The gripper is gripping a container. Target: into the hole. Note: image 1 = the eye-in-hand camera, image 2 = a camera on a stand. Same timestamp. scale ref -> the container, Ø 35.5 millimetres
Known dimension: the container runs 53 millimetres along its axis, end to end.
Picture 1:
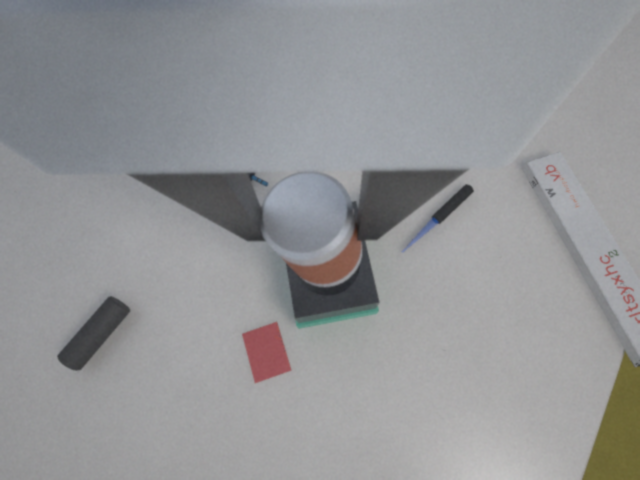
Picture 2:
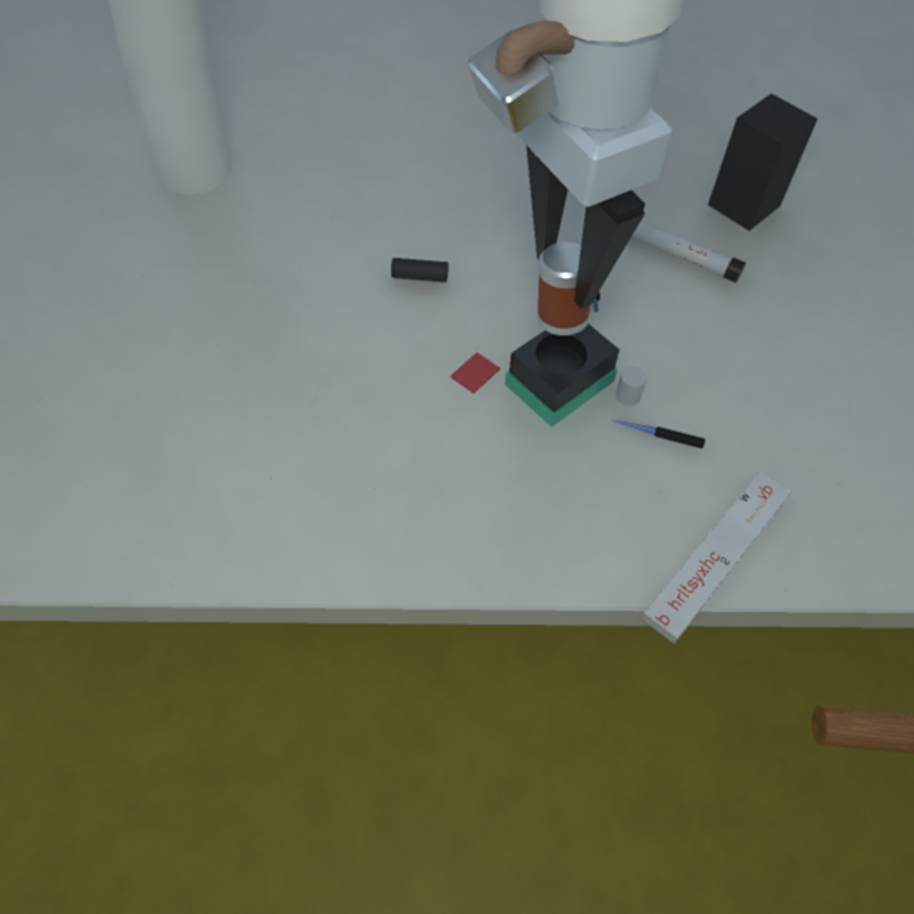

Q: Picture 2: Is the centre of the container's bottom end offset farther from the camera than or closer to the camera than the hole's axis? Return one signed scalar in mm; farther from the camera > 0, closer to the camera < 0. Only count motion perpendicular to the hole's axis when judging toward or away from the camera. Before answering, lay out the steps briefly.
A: Picture 2: leading end at (563, 319), hole at (561, 353)
Picture 1: leading end at (326, 251), hole at (327, 263)
Let g be the gap along the axis, d the offset away from picture 2's camera, and s the offset to the right in picture 2
s ≈ -3.2 mm
In picture 2 it looks 23.0 mm out along the axis: 0.64 g + 0.77 d = 23.0
In picture 1 it looks -0.1 mm across the axis (right is positive): -0.69 d + 0.73 s = -0.1
Solving: g = 39.8 mm, d = -3.2 mm
Final answer: -3.2
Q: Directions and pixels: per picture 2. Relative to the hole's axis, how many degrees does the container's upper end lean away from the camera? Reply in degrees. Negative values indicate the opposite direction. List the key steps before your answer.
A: If it were straight, the container would be seen about 42° from end-on
It's seen about 48° from end-on
Its upper end leans 48 - 42 = 6° farther from the camera, so its leading end points closer to the camera
Final answer: 6
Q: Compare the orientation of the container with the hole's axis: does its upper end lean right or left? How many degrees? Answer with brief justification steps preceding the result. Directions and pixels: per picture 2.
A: Leading end at (563, 319)
50 mm back along its center line: (566, 261)
If it were straight, that would be at (572, 267)
The difference has a component of 6.7 px left
At about 1.56 px/mm, that's 6.7 / 1.56 = 4.3 mm
Its upper end leans asin(4.3 / 50) = 5° that way, so its leading end points right
Final answer: Left, 5°
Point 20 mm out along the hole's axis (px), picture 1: (326, 253)
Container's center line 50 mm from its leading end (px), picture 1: (306, 215)
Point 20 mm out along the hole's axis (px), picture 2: (564, 335)
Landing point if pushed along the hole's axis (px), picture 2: (556, 355)
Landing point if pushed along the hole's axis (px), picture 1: (328, 270)
